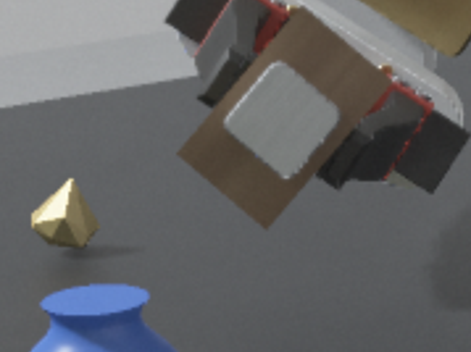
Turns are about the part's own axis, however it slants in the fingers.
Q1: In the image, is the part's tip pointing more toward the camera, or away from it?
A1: toward

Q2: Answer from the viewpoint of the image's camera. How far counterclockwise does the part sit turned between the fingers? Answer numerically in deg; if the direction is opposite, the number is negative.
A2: -7
